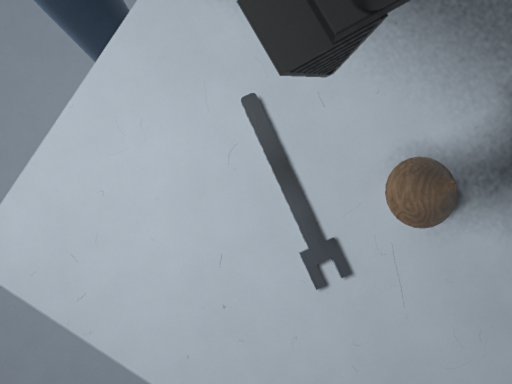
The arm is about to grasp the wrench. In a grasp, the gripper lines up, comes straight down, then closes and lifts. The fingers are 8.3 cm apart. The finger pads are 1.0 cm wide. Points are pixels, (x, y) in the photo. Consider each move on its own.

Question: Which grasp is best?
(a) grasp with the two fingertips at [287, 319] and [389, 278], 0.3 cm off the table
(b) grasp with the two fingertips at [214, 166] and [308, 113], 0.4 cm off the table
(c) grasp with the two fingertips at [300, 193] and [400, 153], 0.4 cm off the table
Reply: (b)

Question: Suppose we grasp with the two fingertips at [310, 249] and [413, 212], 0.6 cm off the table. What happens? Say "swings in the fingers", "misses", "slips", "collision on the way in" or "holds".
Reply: collision on the way in

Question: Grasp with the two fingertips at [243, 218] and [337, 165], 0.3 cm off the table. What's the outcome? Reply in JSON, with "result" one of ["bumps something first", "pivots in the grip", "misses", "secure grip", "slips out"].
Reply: {"result": "secure grip"}

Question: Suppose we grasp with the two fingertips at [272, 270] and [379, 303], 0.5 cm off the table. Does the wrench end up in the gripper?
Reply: No

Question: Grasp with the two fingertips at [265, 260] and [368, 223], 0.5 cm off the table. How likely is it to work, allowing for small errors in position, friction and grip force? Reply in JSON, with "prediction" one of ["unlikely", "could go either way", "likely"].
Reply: {"prediction": "likely"}

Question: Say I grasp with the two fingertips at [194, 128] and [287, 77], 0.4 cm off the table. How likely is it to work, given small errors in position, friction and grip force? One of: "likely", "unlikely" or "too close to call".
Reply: likely

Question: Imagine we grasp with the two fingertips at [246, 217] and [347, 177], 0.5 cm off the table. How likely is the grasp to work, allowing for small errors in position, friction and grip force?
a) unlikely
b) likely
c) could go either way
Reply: c
